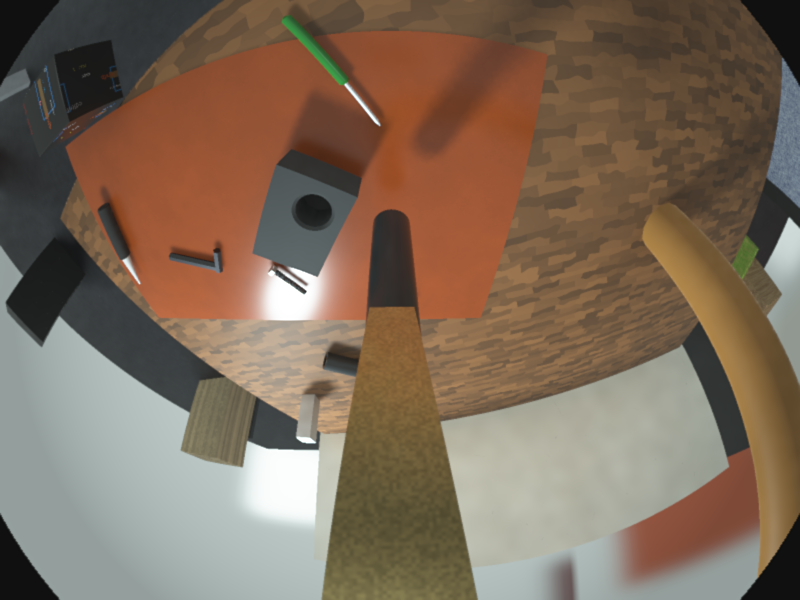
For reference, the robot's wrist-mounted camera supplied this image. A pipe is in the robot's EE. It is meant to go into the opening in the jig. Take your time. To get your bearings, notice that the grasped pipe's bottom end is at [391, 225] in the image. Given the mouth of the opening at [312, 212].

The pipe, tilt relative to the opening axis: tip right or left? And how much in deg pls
0.0 degrees
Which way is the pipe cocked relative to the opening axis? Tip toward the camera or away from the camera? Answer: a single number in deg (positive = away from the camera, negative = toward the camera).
0.0
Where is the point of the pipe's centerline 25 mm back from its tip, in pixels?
[391, 249]
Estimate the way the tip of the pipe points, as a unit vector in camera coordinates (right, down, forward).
[-0.03, -0.74, 0.68]
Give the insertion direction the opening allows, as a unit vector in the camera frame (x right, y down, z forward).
[-0.03, -0.74, 0.68]
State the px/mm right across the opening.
1.5
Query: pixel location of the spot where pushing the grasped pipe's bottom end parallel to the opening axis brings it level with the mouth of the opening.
[391, 220]
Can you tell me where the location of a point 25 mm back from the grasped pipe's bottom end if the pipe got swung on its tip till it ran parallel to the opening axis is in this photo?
[391, 249]
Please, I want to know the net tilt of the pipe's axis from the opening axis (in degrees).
0.0
